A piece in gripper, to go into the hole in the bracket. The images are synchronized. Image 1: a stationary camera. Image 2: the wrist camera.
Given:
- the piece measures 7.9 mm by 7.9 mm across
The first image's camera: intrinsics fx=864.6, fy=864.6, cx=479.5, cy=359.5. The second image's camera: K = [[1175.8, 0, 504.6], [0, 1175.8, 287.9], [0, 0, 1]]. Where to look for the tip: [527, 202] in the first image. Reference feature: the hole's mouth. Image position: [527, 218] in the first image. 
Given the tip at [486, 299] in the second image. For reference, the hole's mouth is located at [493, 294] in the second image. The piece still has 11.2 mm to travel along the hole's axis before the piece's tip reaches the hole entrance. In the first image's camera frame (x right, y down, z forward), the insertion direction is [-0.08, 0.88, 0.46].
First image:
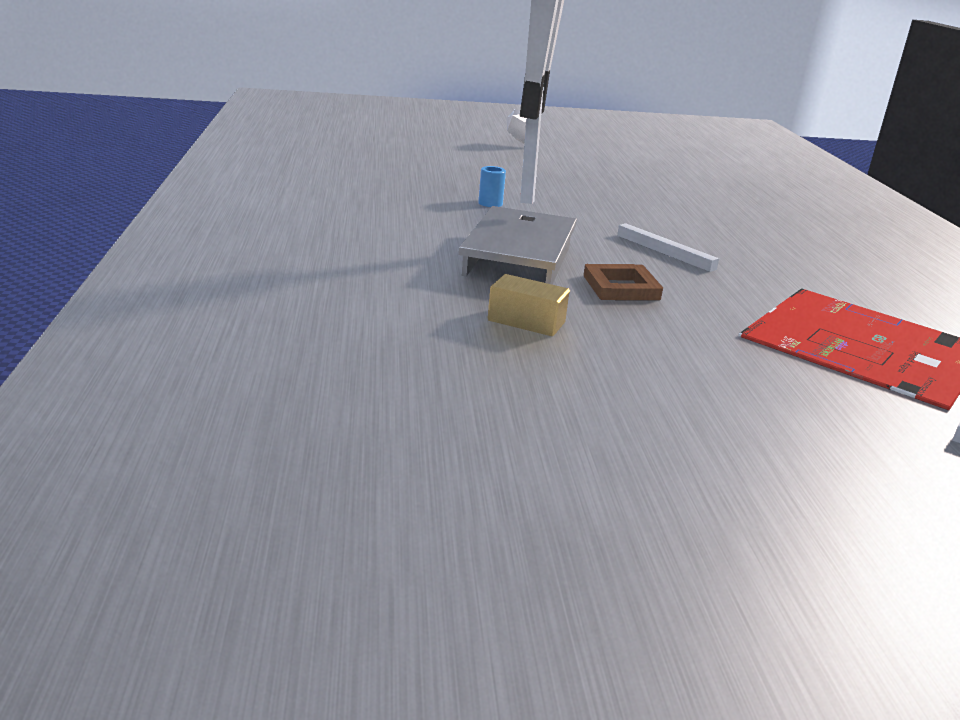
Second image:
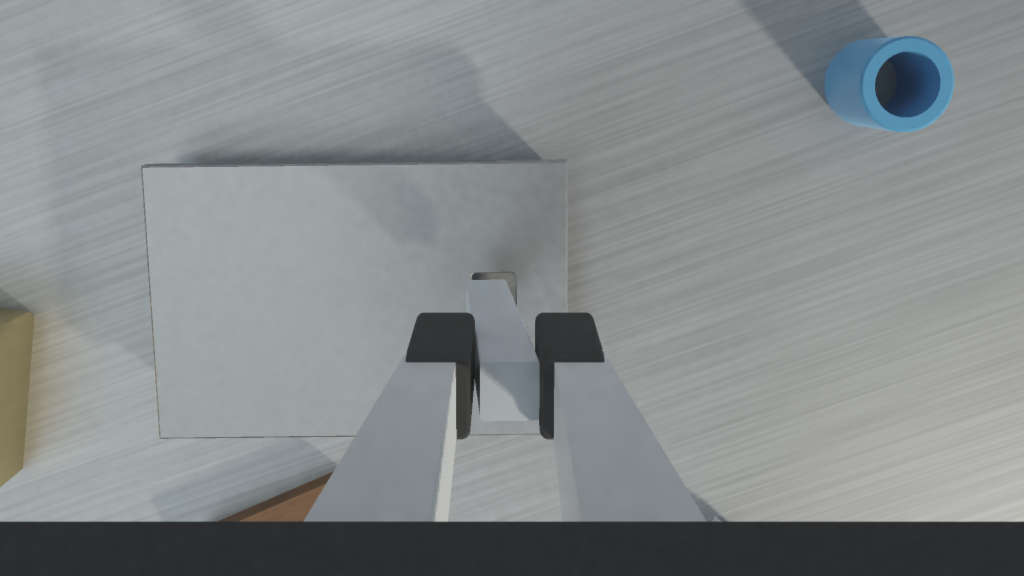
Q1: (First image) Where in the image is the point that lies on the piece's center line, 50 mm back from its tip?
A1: [533, 122]

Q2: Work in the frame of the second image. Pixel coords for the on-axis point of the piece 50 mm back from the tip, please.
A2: [499, 349]

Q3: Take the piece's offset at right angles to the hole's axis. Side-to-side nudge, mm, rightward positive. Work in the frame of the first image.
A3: 1.4 mm

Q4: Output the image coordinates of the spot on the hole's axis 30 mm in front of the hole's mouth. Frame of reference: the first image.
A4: [532, 173]

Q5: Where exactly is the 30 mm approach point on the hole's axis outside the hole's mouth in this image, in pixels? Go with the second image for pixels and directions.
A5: [491, 326]

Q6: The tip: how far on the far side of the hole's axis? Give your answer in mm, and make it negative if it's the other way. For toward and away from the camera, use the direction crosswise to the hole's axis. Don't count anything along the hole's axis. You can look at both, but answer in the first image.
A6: -1.1

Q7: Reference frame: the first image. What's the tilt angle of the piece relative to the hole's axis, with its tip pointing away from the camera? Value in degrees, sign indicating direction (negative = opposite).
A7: -4

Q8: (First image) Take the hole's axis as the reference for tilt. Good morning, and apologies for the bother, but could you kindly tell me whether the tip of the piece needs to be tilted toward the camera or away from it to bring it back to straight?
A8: Away

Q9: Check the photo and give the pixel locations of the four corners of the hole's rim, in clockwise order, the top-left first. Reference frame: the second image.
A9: [471, 273], [515, 272], [515, 316], [472, 316]

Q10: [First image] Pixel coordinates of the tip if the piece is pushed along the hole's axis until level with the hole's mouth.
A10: [525, 218]

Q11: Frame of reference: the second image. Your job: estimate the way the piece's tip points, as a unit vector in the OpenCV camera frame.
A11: [-0.06, -0.15, 0.99]

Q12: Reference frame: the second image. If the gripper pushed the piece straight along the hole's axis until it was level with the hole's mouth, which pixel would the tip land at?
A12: [487, 289]

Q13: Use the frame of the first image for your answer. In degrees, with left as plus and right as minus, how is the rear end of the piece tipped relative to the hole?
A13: +2°

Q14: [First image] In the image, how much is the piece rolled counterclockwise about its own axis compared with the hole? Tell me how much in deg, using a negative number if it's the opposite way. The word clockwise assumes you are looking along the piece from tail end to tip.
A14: -1

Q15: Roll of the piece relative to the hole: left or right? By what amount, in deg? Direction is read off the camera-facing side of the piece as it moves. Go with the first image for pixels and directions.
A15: left, 1 degree

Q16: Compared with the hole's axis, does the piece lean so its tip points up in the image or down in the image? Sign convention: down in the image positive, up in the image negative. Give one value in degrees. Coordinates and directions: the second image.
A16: 2

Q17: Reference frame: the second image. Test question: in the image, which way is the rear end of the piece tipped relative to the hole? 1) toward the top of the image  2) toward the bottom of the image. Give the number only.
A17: 1
